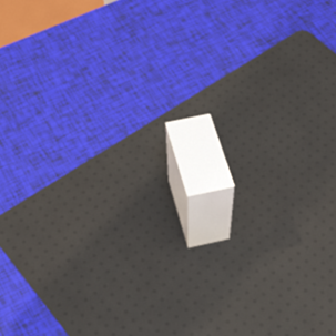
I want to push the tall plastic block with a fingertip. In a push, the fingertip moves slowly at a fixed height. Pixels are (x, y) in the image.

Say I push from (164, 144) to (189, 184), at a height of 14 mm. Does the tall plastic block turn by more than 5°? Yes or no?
No
